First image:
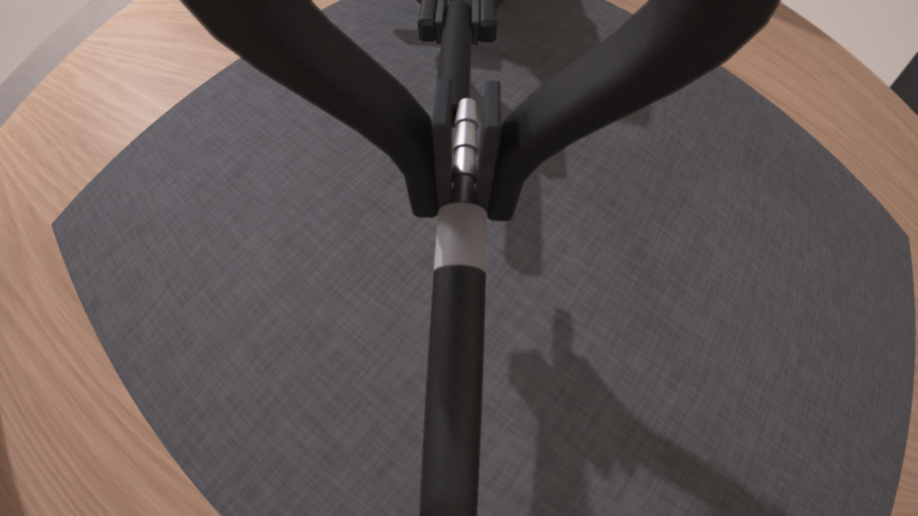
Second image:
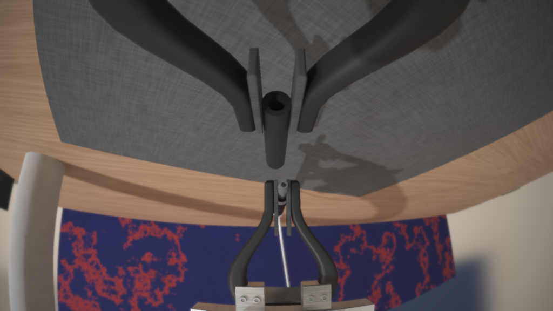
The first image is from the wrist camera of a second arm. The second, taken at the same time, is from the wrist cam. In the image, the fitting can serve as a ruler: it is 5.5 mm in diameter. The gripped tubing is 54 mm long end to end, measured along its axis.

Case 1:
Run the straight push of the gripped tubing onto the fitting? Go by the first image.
Not yet. Move the gripped tubing 4 mm right and 12 mm toward the camera. Then guide it straight on.
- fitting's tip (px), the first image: (467, 104)
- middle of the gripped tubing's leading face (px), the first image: (450, 116)
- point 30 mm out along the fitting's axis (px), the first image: (470, 31)
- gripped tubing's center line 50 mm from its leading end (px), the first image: (458, 17)
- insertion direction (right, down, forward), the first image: [-0.04, 0.93, -0.38]
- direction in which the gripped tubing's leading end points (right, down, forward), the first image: [-0.04, 0.92, -0.39]
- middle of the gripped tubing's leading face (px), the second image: (275, 160)
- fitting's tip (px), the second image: (283, 184)
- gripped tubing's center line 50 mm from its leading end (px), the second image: (276, 109)
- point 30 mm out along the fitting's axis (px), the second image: (287, 168)
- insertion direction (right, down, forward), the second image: [-0.02, 0.34, 0.94]
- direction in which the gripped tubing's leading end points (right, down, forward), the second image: [-0.01, 0.36, 0.93]
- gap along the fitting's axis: 6 mm
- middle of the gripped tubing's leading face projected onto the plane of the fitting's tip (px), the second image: (275, 164)
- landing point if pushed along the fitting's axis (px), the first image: (449, 133)

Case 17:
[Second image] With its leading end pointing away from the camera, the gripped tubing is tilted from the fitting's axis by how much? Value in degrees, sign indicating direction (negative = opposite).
-1

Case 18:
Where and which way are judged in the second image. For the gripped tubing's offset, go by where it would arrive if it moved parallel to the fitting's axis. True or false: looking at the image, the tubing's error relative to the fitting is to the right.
False

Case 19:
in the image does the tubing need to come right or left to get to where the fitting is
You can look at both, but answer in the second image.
right
